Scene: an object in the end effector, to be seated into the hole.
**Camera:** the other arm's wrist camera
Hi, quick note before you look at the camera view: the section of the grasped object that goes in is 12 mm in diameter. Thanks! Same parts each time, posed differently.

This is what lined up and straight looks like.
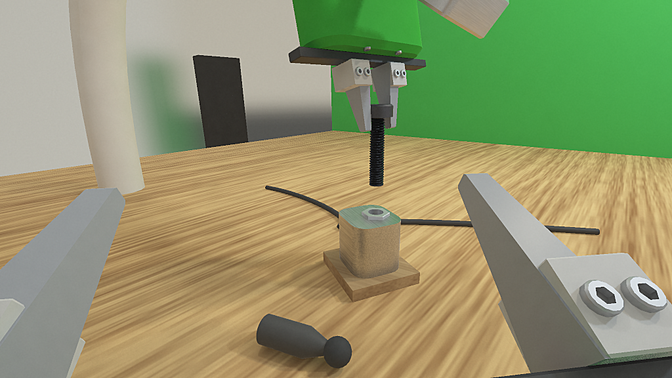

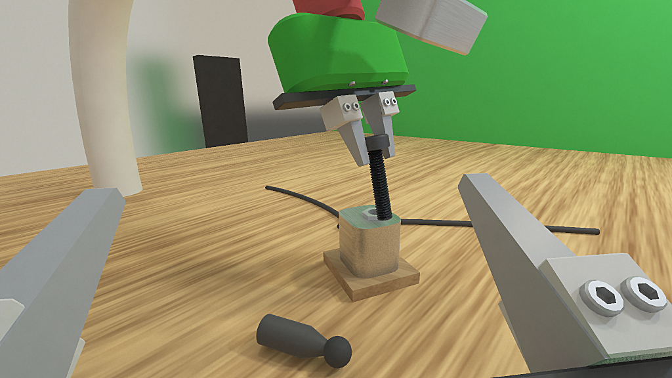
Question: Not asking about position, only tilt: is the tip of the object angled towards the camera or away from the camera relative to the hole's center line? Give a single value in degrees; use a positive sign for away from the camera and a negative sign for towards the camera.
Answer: -5
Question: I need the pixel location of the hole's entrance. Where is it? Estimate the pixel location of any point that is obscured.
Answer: (375, 211)

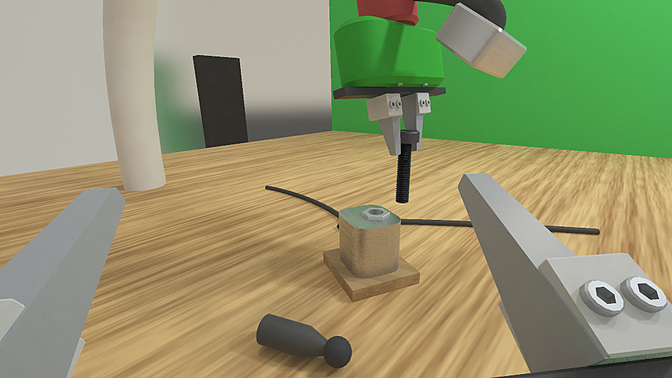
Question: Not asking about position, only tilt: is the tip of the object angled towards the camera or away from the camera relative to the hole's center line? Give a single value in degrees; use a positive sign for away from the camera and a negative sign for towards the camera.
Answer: 0
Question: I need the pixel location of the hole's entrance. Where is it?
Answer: (375, 211)

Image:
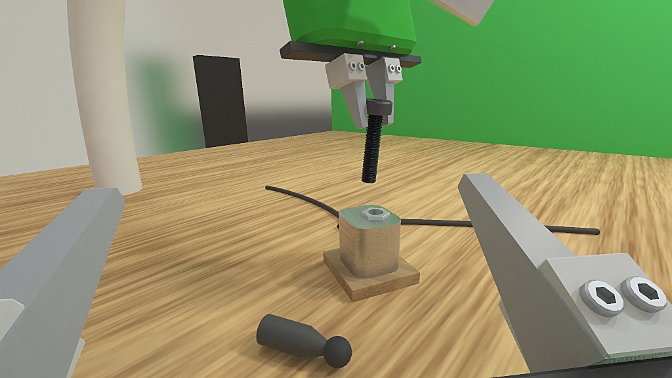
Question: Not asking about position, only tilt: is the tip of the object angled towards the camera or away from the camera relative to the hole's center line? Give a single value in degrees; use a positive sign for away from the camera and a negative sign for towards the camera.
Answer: 4
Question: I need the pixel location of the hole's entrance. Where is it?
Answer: (375, 211)

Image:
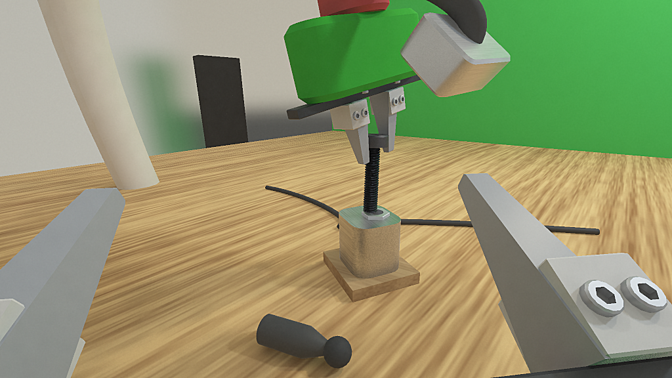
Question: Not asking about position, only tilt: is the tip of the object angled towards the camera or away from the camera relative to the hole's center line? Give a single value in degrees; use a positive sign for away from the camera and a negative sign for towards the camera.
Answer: -2
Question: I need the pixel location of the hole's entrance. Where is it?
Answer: (375, 211)

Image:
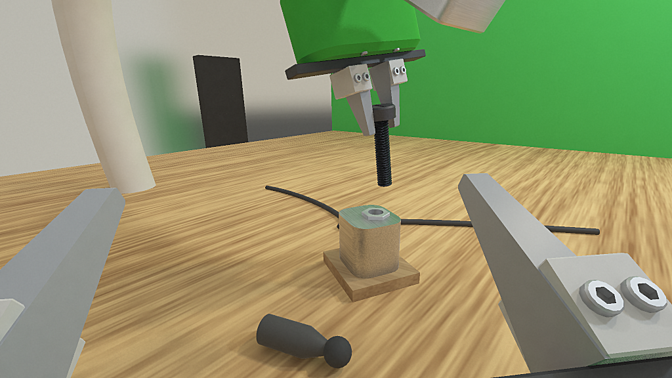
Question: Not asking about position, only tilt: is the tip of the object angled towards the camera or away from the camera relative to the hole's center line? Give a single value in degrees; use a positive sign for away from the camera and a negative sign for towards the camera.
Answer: 6
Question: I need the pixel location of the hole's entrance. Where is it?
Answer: (375, 211)

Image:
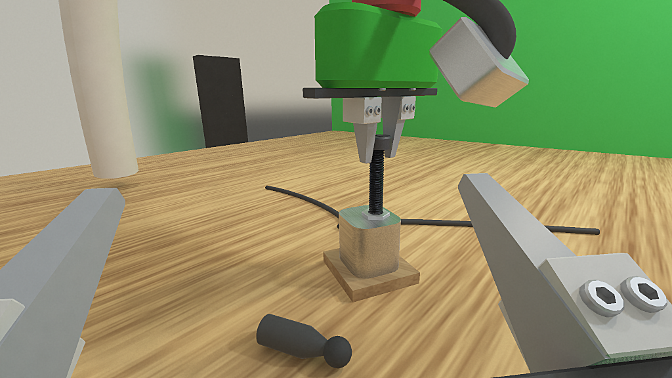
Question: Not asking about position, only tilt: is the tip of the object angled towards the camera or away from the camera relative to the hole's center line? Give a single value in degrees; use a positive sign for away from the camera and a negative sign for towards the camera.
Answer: 0
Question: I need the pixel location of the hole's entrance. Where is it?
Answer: (375, 211)
